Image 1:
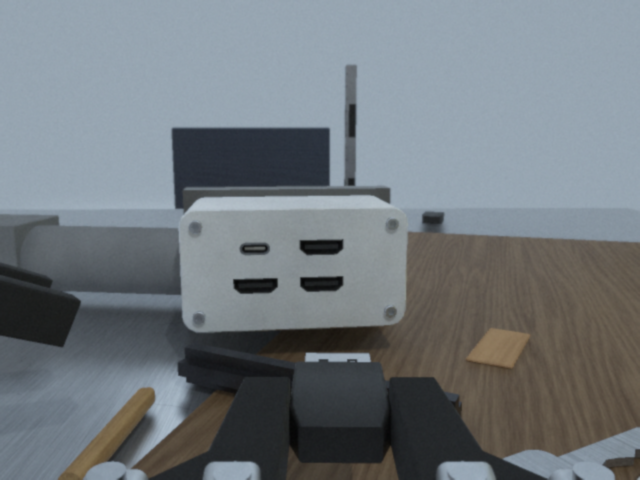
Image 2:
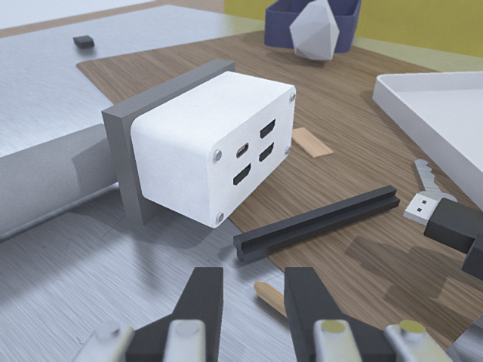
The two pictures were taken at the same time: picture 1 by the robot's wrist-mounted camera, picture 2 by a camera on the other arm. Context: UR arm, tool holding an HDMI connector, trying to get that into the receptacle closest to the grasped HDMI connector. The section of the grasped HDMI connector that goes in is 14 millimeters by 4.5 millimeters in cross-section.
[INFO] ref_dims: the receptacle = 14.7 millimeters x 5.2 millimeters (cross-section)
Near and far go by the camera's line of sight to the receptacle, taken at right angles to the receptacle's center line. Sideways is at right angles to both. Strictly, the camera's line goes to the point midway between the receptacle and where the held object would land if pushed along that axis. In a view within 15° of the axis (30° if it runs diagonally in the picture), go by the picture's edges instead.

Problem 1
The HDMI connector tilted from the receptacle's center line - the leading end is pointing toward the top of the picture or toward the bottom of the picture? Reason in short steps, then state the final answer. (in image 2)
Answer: Leading end at [409, 205]
20 mm back along its center line: [463, 228]
If it were straight, that would be at [465, 224]
The difference has a component of 4.2 px toward the bottom of the picture
At about 2.7 px/mm, that's 4.2 / 2.7 = 1.6 mm
Its tail end leans asin(1.6 / 20) = 5° that way, so its leading end points toward the top of the picture
=> Up

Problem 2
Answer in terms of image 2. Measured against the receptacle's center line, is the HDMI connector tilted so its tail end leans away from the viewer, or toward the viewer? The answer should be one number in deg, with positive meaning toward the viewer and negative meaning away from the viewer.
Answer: 6

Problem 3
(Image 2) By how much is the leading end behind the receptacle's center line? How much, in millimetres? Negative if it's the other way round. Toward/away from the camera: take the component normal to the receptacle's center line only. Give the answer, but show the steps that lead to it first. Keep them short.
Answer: Image 2: leading end at [409, 205], receptacle at [266, 152]
Image 1: leading end at [337, 362], receptacle at [321, 284]
Let g be the gap along the axis, d the offset away from image 2's camera, and s the offset downward in image 2
s ≈ 2.9 mm
In image 2 it looks 60.2 mm out along the axis: 0.92 g + 0.39 d = 60.2
In image 1 it looks 17.3 mm out along the axis: 0.27 g + 0.82 d + 0.5 s = 17.3
Solving: g = 66.5 mm, d = -2.6 mm
=> -2.6

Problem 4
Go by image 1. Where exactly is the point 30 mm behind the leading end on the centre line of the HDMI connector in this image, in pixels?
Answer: [340, 431]

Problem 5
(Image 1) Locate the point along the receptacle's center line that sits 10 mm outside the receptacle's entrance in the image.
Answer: [325, 292]

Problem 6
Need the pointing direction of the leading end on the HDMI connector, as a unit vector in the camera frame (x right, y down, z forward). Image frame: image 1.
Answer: [0.01, -0.18, 0.98]

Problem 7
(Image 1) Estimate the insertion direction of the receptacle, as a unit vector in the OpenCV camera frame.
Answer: [-0.11, -0.18, 0.98]

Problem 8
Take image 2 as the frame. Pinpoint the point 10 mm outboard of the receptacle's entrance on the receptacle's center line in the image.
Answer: [285, 158]

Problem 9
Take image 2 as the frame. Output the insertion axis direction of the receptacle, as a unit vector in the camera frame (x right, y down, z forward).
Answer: [-0.85, -0.31, 0.43]

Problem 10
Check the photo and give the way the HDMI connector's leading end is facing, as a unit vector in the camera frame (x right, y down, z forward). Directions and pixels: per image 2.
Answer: [-0.78, -0.38, 0.50]

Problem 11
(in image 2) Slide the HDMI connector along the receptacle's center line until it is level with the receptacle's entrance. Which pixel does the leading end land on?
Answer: [262, 158]

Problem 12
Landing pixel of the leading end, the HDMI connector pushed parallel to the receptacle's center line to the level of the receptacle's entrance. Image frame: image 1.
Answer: [309, 286]

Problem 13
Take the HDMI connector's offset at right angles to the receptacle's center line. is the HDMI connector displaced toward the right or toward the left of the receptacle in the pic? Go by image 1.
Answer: toward the left
